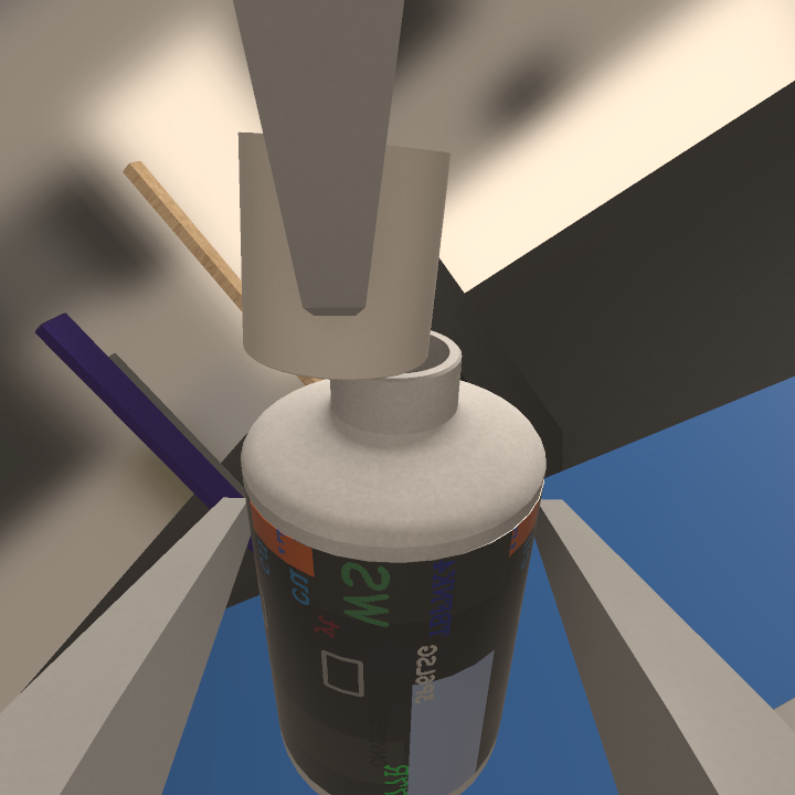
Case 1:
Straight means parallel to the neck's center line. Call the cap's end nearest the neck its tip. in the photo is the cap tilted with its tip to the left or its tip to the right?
left
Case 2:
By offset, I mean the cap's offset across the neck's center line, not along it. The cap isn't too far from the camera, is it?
No, it isn't.
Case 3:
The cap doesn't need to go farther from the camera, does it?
Yes, it does.
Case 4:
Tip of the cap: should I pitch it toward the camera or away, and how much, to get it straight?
Away, 6°
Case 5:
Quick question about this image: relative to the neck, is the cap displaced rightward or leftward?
It's displaced leftward.
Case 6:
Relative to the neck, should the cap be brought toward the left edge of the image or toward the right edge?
It should be brought toward the right edge.
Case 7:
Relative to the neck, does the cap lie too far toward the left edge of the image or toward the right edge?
It lies too far toward the left edge.
